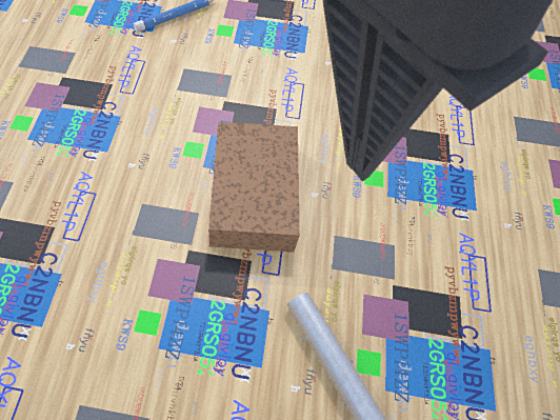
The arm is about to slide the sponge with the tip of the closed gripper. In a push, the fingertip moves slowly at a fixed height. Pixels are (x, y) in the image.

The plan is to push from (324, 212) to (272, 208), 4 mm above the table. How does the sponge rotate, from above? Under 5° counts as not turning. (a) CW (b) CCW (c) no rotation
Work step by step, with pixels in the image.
In the image, it goes mostly left.
The center of mass is at (254, 184). Projected to the push's height, it's at (253, 191).
The push's line passes below the center of mass.
Pushing left, below the center of mass, turns it clockwise.
Answer: a
